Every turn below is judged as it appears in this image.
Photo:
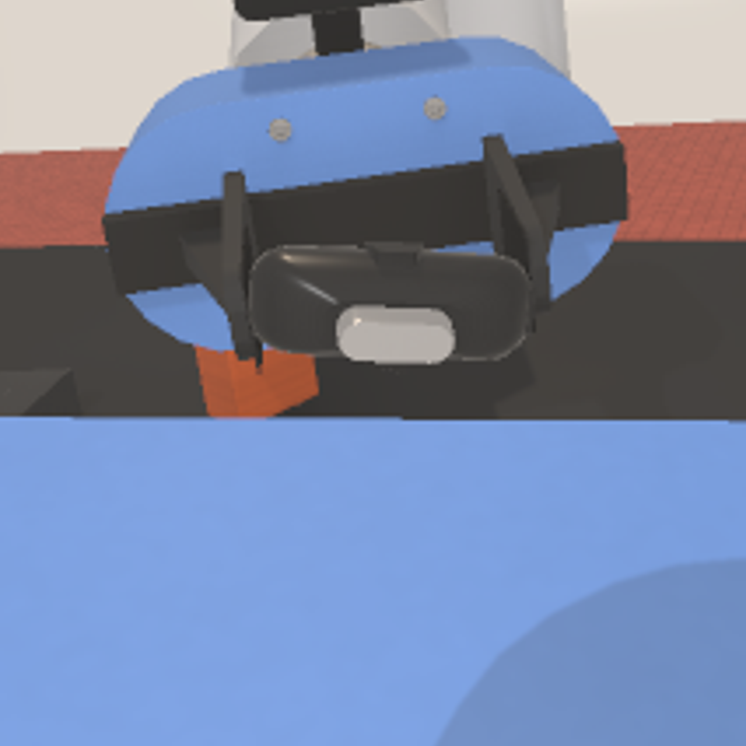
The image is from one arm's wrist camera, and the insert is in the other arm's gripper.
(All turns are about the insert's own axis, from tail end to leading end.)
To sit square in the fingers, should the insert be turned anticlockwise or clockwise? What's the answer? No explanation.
anticlockwise
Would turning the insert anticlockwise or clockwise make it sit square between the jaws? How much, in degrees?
anticlockwise, 11°
